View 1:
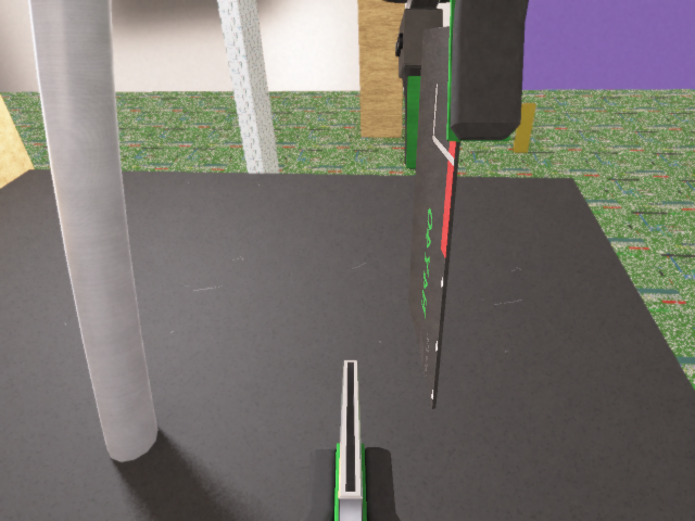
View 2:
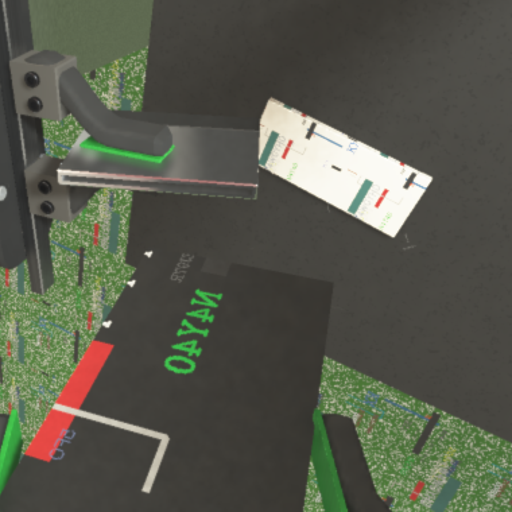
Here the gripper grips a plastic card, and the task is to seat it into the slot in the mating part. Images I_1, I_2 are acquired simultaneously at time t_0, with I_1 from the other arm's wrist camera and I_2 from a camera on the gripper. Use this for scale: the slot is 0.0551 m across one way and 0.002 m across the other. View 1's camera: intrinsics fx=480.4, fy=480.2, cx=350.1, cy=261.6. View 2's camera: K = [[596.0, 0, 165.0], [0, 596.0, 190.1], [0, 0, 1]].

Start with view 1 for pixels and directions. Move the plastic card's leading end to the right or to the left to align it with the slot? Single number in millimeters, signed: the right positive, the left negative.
-18.5

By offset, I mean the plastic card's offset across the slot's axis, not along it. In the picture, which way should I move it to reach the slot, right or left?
left

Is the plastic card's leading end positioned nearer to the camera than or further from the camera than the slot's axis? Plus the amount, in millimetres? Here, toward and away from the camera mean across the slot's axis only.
26.8 mm further

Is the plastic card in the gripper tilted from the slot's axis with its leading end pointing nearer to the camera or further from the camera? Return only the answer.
further

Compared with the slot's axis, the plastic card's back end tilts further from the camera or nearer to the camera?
nearer
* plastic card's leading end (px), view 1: (419, 346)
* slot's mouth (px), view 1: (350, 412)
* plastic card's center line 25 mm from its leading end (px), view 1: (424, 271)
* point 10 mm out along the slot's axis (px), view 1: (350, 377)
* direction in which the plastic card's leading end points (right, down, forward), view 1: [0.00, 0.91, 0.42]
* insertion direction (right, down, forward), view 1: [0.00, 0.96, 0.26]
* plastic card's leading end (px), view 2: (237, 264)
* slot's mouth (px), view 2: (154, 185)
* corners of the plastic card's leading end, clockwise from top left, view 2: (153, 247), (328, 281), (328, 283), (153, 249)
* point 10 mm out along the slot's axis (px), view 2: (148, 203)
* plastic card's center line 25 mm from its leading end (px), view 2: (216, 321)
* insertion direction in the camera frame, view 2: [0.15, -0.50, 0.85]
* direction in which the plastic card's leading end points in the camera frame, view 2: [0.31, -0.48, 0.82]
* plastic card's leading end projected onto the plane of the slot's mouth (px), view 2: (238, 251)
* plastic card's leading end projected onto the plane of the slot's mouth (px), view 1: (418, 365)
